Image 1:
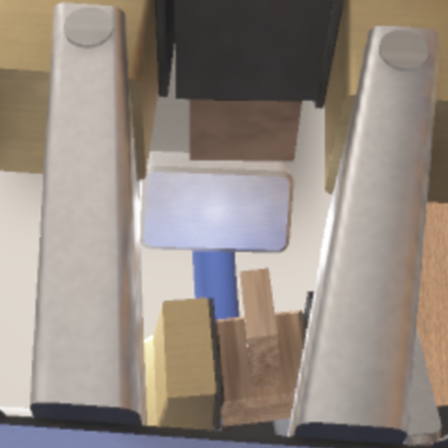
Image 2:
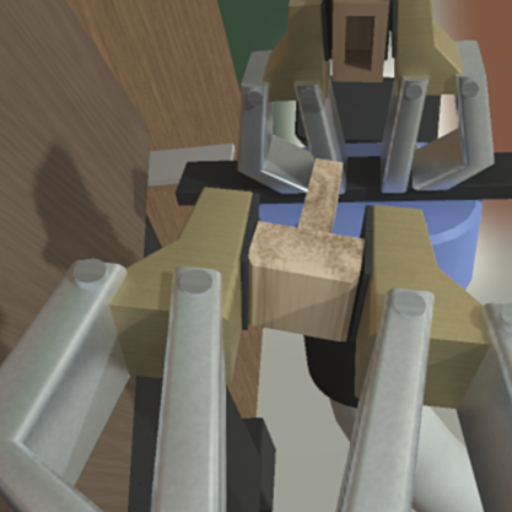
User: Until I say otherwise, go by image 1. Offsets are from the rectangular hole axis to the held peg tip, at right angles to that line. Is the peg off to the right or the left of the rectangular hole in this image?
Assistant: The right
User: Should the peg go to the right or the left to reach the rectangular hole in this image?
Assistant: The left
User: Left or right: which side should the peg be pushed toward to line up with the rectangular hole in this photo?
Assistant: left
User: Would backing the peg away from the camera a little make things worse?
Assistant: No
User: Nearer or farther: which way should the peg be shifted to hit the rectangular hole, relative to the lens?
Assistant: Farther
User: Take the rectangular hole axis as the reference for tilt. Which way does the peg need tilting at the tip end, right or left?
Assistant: Right
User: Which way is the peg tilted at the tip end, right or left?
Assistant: Left
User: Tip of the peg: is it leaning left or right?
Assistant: Left.
